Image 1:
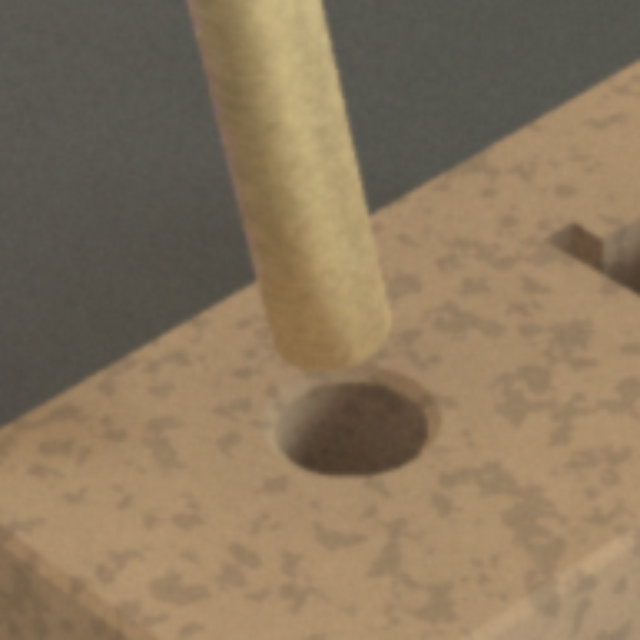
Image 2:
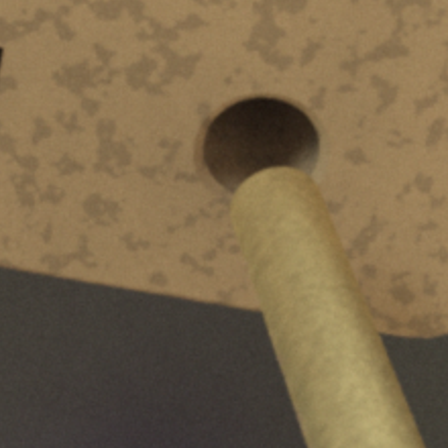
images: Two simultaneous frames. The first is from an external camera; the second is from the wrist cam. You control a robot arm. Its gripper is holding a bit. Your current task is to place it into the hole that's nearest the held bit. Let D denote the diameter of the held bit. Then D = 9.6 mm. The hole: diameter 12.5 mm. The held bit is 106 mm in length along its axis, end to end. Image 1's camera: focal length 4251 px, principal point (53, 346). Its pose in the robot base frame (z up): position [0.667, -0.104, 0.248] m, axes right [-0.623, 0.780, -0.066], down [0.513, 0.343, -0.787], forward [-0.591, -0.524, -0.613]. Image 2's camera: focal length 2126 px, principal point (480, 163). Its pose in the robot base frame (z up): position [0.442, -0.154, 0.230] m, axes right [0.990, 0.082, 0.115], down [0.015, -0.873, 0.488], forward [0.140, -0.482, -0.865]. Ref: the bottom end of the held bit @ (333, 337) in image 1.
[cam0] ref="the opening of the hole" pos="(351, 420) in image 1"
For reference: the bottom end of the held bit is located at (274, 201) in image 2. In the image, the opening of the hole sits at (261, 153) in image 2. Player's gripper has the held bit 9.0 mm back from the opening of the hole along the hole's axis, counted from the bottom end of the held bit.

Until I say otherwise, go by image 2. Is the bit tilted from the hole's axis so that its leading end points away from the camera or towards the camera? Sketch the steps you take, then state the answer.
Leading end at (274, 201)
30 mm back along its center line: (339, 377)
If it were straight, that would be at (284, 367)
The difference has a component of 16.8 px away from the camera
At about 8.98 px/mm, that's 16.8 / 8.98 = 1.9 mm
Its tail end leans asin(1.9 / 30) = 4° that way, so its leading end points towards the camera
Final answer: towards
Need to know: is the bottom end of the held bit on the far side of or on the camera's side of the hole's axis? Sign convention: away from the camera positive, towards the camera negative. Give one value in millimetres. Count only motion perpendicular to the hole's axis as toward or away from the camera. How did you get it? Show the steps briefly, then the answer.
Image 2: leading end at (274, 201), hole at (261, 153)
Image 1: leading end at (333, 337), hole at (351, 420)
Let g be the gap along the axis, d the offset away from image 2's camera, and s the offset to the right in image 2
s ≈ 1.0 mm
In image 2 it looks 5.1 mm out along the axis: 0.48 g + 0.87 d = 5.1
In image 1 it looks 6.7 mm out along the axis: 0.78 g + 0.33 d - 0.54 s = 6.7
Solving: g = 8.9 mm, d = 1.0 mm
Final answer: 1.0
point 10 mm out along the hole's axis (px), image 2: (264, 200)
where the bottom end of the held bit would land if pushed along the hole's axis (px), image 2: (271, 159)
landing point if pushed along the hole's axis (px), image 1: (336, 424)
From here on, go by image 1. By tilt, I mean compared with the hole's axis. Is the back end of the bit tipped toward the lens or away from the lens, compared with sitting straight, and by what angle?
Toward the lens, 6°
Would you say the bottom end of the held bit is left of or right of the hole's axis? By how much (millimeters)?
left, 1.2 mm
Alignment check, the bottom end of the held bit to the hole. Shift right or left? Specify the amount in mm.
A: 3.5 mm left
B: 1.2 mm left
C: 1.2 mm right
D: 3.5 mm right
C
